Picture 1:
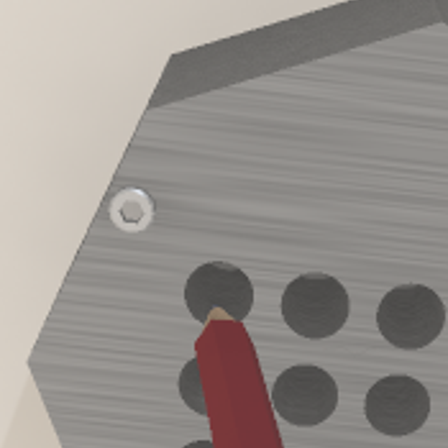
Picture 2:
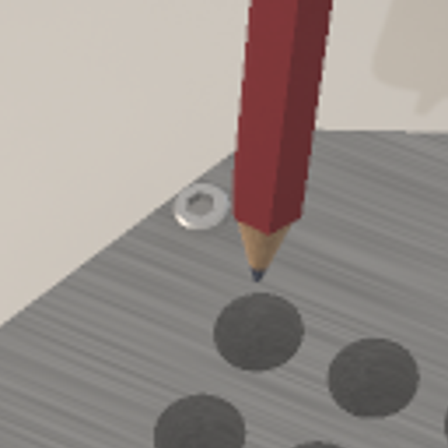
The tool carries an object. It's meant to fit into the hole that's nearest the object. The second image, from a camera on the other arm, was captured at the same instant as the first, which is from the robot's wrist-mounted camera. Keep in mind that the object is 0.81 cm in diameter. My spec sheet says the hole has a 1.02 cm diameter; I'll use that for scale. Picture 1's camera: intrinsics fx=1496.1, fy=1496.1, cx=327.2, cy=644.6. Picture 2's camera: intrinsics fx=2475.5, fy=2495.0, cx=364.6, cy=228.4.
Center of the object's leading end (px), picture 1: [215, 306]
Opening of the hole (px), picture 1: [219, 295]
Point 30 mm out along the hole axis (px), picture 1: [204, 373]
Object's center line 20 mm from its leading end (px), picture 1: [227, 356]
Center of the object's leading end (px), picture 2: [257, 279]
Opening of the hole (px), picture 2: [258, 331]
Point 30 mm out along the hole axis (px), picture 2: [235, 180]
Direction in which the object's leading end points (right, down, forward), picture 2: [-0.10, 0.52, 0.85]
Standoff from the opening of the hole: 8.9 mm
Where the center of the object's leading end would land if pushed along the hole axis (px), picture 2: [263, 321]
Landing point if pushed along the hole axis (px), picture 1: [219, 285]
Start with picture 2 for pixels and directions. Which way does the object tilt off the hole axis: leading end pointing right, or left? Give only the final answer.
Left
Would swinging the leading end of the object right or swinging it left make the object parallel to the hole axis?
Right
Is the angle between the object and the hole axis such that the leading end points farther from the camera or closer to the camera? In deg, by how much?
3 degrees farther
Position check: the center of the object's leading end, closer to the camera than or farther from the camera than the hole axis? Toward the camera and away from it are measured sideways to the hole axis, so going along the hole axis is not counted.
Farther
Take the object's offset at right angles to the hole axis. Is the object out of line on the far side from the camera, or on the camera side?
On the far side from the camera, 1.2 mm.
